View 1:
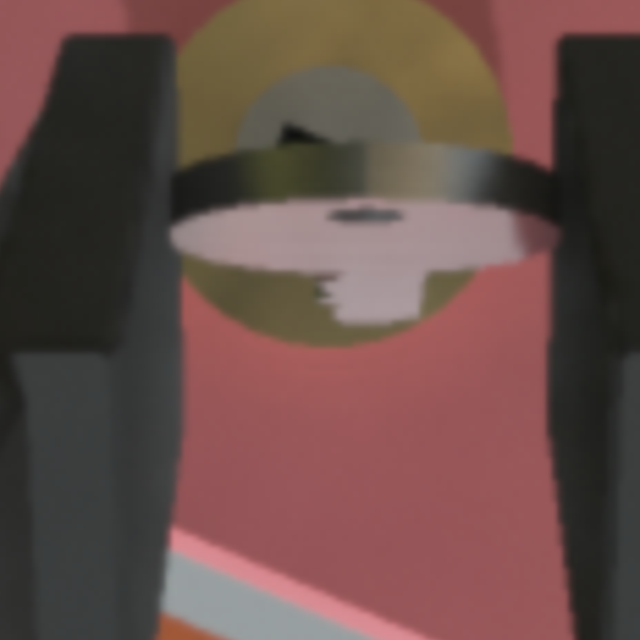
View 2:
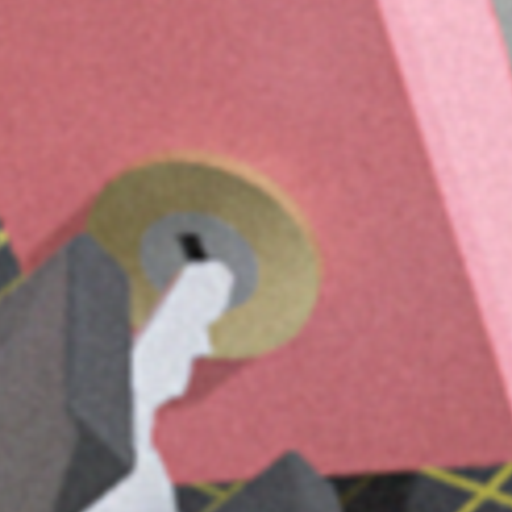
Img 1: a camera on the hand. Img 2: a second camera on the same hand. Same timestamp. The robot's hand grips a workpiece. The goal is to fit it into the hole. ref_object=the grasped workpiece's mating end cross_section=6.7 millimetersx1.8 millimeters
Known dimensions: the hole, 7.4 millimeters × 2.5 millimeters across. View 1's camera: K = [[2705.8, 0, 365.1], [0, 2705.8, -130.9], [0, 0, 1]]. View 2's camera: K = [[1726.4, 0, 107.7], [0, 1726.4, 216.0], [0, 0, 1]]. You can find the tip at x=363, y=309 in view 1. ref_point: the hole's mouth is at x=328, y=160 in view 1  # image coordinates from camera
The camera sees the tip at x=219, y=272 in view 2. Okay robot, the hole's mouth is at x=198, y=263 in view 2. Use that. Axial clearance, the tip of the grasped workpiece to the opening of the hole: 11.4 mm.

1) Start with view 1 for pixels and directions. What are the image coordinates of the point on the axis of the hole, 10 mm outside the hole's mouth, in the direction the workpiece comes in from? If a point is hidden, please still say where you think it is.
x=326, y=153
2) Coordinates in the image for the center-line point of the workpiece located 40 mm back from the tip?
x=366, y=175
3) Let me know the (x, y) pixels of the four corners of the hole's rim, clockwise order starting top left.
x=285, y=120, x=387, y=164, x=372, y=199, x=270, y=155
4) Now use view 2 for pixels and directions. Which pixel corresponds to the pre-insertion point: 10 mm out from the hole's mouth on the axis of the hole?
x=169, y=322
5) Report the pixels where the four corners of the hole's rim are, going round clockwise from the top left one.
x=175, y=235, x=197, y=232, x=222, y=290, x=200, y=293
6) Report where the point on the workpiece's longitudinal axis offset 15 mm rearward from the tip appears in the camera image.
x=151, y=381
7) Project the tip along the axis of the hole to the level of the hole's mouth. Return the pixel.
x=251, y=205
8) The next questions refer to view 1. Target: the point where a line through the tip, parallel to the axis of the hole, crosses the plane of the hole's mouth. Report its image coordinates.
x=363, y=306
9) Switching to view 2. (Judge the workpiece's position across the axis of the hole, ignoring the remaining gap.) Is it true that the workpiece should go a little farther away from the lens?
Yes
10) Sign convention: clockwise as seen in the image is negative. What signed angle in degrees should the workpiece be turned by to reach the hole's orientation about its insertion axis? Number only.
-23
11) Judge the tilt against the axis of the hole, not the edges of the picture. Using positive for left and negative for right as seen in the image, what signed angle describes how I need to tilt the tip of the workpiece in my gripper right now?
5°
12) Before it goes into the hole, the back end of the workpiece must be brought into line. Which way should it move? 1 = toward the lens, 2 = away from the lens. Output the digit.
1
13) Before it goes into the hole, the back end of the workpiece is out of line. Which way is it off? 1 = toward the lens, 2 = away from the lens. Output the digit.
2
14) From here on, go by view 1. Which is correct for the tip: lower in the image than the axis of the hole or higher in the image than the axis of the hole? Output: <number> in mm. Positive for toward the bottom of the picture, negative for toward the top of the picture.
9.8
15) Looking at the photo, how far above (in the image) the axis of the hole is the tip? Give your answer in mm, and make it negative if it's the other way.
-9.8
